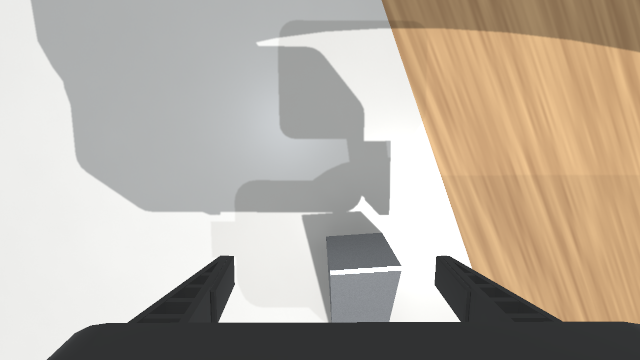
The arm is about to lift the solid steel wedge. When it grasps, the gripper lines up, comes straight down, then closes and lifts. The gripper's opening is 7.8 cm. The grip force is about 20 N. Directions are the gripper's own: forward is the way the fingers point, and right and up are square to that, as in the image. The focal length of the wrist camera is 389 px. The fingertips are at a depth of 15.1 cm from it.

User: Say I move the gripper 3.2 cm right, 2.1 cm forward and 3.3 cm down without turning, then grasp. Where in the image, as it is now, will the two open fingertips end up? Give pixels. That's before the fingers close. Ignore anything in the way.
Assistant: [316, 320] and [485, 320]

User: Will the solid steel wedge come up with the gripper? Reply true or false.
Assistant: false
